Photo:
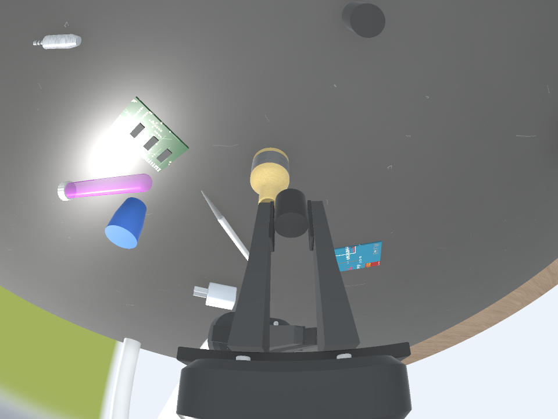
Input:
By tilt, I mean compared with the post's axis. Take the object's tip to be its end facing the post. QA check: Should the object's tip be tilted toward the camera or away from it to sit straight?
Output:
The tip should be tilted 5.3° toward the camera.

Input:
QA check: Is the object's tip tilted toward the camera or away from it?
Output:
The tip is tilted 5.3° away from the camera.

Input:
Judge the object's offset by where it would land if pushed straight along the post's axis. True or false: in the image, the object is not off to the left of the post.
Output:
True

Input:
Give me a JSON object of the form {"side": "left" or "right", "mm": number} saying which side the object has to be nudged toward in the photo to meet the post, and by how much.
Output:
{"side": "left", "mm": 13}

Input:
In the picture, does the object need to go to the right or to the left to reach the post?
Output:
It needs to go to the left.

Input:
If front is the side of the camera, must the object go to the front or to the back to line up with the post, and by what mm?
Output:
To the back, 5 mm.

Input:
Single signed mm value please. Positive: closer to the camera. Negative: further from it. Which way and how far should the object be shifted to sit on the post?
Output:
-5
